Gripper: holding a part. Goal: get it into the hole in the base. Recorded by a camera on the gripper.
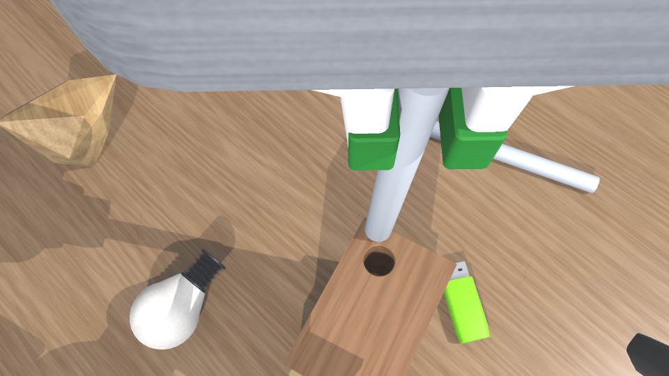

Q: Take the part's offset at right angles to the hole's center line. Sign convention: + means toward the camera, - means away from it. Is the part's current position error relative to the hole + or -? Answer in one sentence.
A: The error is -.
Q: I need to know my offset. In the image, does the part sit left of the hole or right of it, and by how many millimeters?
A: Left of it, 3 mm
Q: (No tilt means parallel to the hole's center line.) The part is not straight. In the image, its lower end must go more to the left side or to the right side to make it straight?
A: right
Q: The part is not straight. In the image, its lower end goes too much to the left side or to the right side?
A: left
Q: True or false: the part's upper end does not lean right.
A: false
